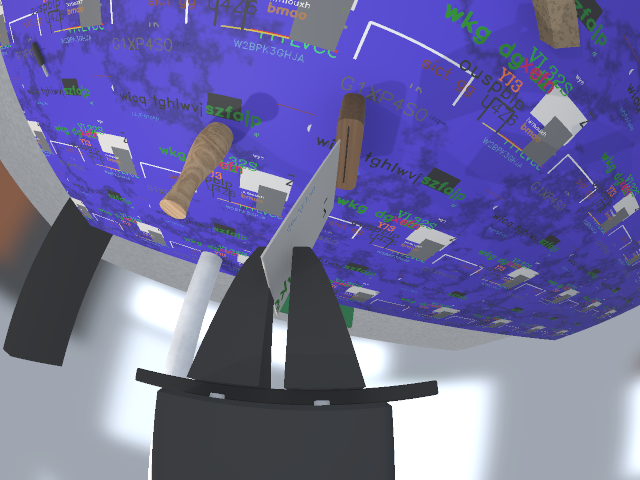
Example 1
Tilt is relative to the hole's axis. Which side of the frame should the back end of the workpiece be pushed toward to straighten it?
Right

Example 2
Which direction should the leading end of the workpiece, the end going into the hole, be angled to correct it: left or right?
left

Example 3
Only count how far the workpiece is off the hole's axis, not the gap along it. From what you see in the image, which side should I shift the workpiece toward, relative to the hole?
The right

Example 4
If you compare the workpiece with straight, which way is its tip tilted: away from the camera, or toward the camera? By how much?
Away from the camera, 6 degrees

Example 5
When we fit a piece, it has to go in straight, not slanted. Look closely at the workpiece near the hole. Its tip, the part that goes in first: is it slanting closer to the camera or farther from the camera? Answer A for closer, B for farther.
B

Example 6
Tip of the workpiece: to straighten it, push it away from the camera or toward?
Toward

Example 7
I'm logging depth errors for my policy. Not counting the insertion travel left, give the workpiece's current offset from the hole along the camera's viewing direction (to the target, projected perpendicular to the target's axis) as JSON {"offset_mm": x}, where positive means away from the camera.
{"offset_mm": -8.1}
